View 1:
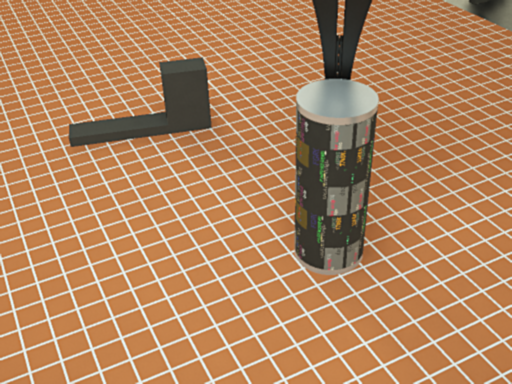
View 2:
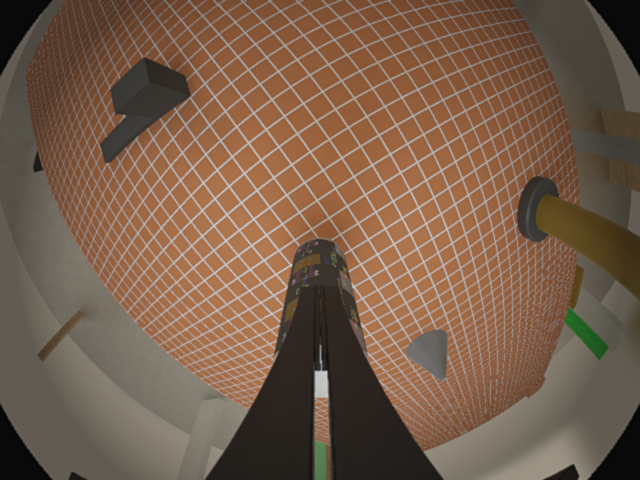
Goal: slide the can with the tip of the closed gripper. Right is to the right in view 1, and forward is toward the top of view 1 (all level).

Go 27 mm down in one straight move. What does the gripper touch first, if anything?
Nothing
